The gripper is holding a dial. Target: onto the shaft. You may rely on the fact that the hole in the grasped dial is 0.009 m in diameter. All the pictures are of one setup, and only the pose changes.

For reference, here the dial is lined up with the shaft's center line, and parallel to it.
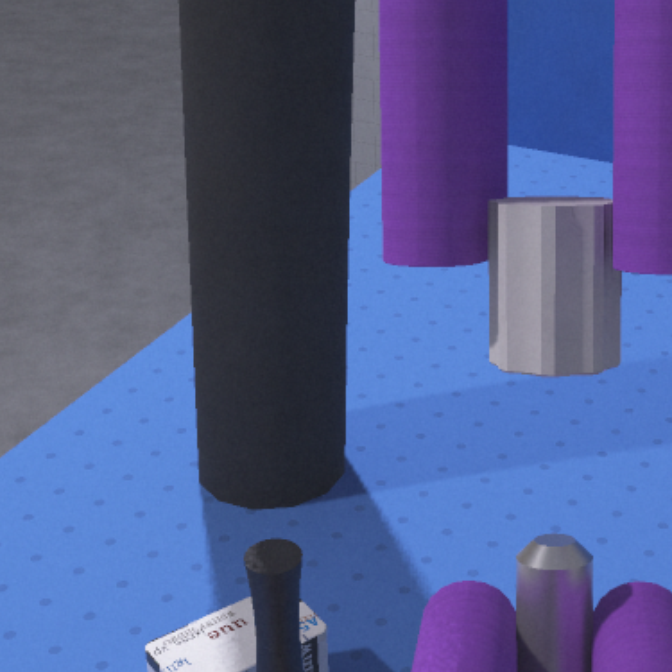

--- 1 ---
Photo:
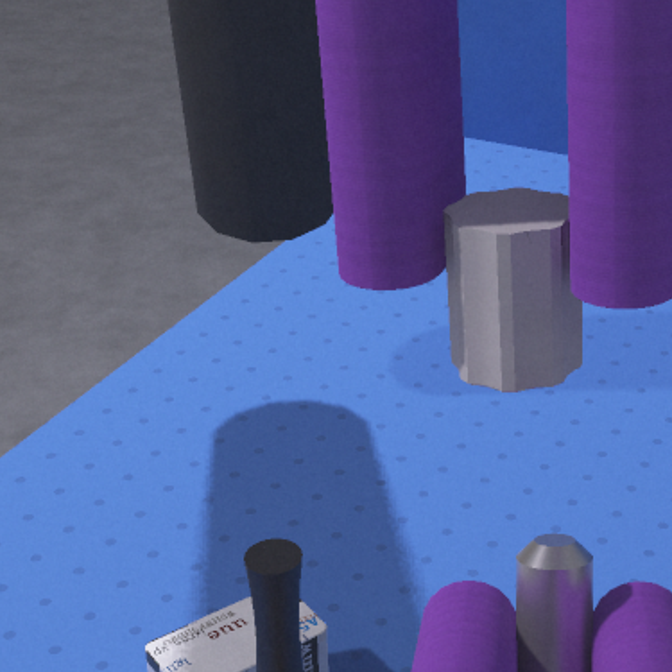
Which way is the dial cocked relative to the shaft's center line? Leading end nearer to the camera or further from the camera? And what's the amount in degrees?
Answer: 14.9° further
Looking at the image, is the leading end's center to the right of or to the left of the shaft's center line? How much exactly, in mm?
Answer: 4.2 mm left
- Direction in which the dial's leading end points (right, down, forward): [0.03, 0.92, 0.39]
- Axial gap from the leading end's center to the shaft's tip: 20.2 mm

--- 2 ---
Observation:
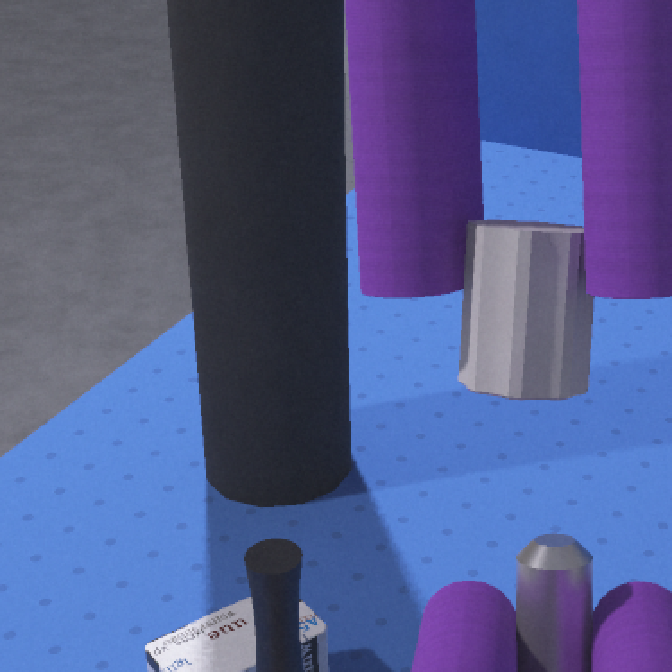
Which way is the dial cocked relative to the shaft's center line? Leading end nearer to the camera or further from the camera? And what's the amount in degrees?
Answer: 1.1° nearer
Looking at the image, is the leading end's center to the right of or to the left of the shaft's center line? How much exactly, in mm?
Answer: 3.6 mm left
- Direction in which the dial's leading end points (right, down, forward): [-0.06, 0.99, 0.12]
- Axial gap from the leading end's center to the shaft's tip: 17.3 mm

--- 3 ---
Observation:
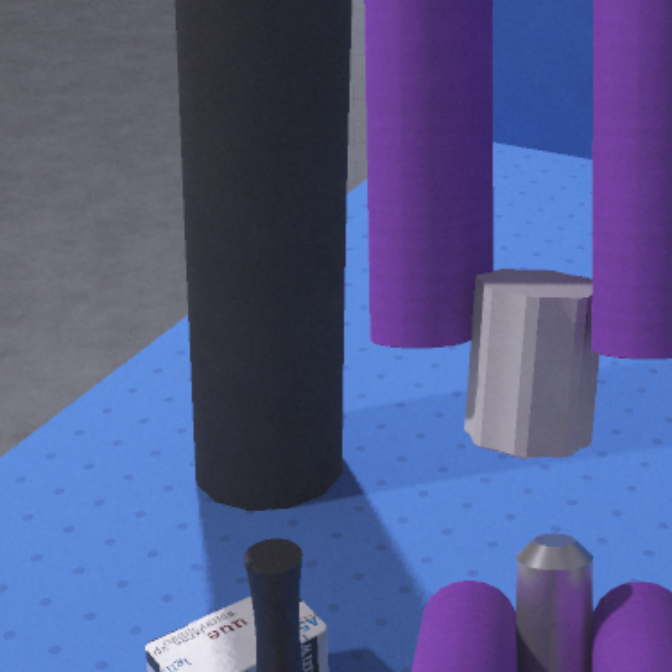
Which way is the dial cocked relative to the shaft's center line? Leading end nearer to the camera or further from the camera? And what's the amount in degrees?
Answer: 4.8° further
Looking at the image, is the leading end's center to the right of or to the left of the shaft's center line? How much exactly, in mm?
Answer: 3.1 mm left
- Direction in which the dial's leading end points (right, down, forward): [-0.08, 0.97, 0.22]
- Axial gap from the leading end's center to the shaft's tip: 11.1 mm

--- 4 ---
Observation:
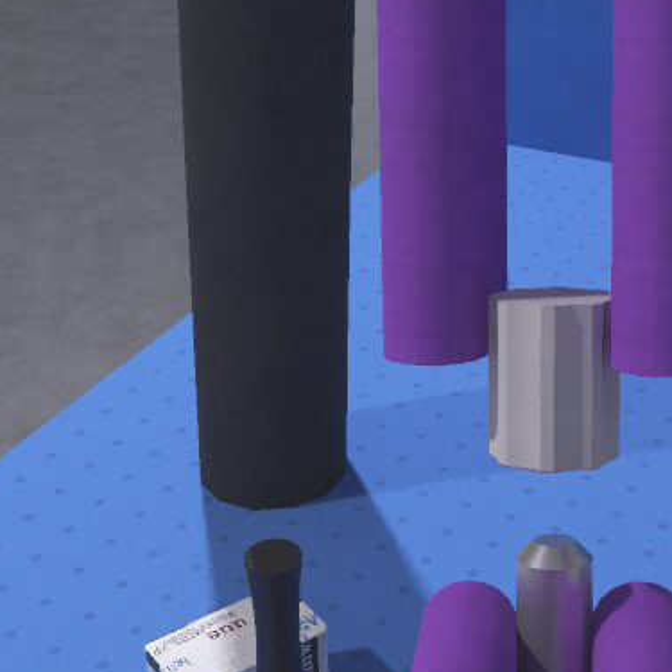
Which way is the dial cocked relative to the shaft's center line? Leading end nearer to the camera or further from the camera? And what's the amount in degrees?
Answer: 0.1° nearer
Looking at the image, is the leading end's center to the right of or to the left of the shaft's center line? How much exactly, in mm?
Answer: 0.1 mm left
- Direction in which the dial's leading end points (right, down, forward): [0.00, 0.99, 0.14]
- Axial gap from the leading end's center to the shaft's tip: 9.7 mm

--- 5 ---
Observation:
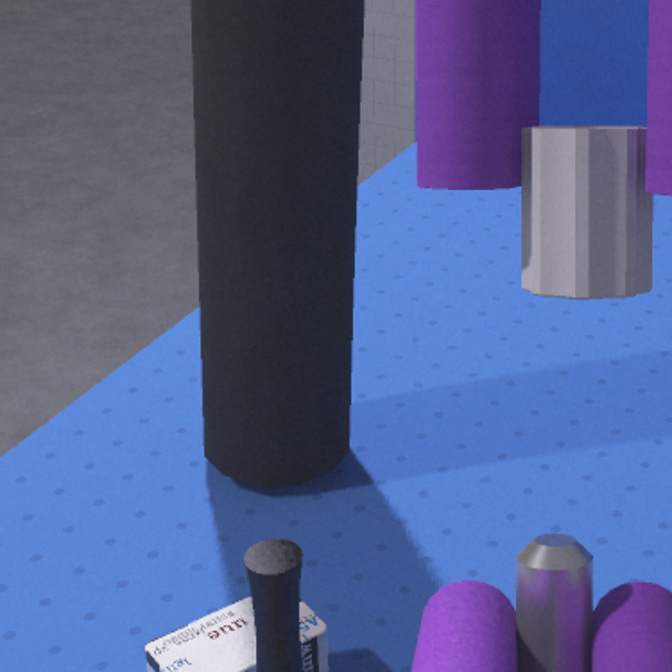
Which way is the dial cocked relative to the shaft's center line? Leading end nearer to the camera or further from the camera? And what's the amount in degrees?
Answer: 0.0°
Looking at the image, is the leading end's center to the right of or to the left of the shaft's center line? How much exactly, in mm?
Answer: 3.5 mm right
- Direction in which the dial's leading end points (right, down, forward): [0.00, 0.99, 0.14]
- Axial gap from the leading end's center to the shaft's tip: 28.1 mm

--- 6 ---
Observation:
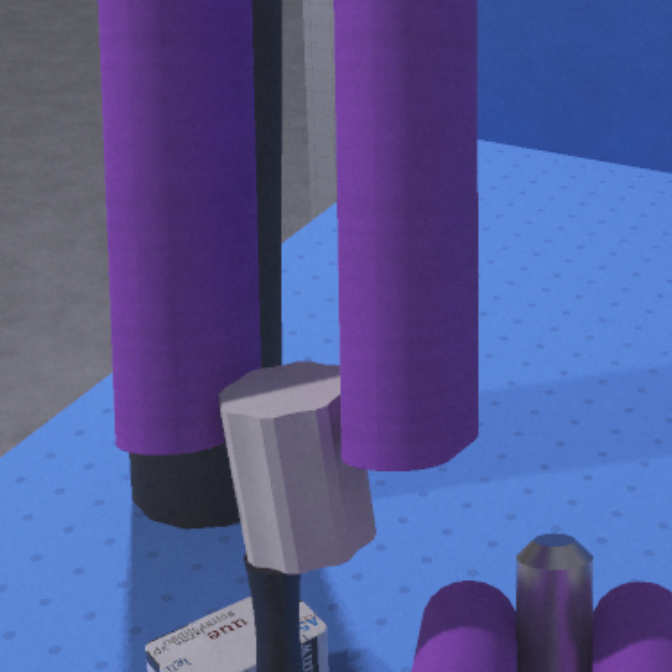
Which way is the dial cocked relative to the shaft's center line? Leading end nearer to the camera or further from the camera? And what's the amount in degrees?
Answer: 11.4° further
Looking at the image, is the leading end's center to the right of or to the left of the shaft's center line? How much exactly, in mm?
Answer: 27.1 mm left
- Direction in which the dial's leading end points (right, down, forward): [0.09, 0.94, 0.34]
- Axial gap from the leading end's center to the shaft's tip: 1.7 mm
